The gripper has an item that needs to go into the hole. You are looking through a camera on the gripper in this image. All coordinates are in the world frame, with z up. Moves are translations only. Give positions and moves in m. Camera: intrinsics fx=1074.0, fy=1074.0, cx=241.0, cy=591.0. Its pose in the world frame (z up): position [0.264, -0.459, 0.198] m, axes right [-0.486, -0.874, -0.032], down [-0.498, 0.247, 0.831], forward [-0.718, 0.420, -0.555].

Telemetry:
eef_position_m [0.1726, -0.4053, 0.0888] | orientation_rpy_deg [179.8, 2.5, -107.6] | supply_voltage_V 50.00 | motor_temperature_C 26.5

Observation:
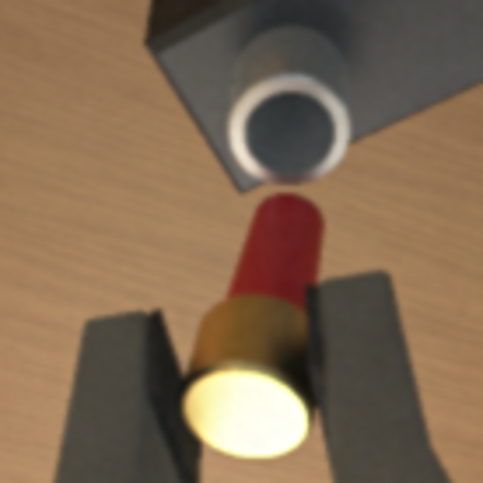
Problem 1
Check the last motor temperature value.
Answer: 26.5 C

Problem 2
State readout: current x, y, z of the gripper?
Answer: [0.1726, -0.4053, 0.0888]

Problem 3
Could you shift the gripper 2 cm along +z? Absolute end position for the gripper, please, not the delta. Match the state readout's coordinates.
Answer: [0.1726, -0.4053, 0.1088]

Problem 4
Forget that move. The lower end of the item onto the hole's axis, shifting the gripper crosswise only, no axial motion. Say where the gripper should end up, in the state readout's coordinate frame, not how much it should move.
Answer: [0.1844, -0.4114, 0.0888]
